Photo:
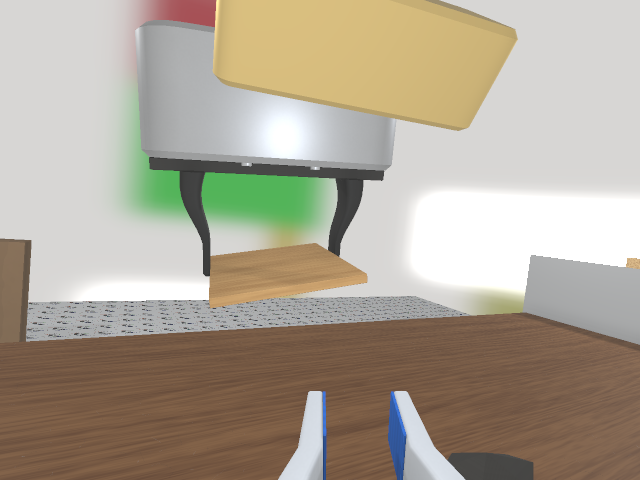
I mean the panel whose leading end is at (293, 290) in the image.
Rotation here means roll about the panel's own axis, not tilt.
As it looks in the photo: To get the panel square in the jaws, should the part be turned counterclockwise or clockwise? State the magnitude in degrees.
clockwise, 6°
